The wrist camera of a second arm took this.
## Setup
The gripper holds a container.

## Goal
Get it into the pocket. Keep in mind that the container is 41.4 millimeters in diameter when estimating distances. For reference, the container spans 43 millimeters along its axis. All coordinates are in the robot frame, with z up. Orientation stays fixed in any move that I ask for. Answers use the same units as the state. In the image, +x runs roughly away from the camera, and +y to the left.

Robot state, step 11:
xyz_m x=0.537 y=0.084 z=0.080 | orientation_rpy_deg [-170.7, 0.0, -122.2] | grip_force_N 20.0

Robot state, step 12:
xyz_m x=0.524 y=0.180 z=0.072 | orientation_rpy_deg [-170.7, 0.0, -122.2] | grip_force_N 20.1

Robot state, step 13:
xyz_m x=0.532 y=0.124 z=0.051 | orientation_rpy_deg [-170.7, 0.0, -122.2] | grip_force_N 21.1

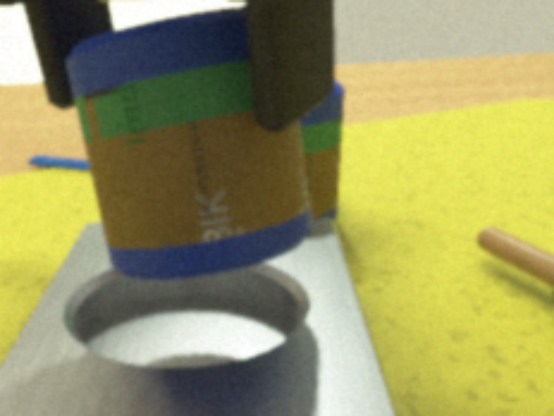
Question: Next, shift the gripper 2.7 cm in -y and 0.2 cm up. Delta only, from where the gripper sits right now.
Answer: x=0.000 y=-0.027 z=0.002

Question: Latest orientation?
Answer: [-170.7, 0.0, -122.2]

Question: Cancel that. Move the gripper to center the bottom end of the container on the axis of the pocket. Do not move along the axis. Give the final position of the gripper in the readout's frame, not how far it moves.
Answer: x=0.534 y=0.130 z=0.051
